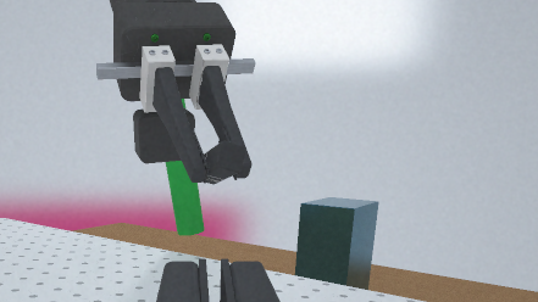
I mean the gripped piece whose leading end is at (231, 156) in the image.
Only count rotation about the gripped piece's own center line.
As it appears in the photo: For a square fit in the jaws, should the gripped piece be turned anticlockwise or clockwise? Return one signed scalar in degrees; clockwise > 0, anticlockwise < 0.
-19.3
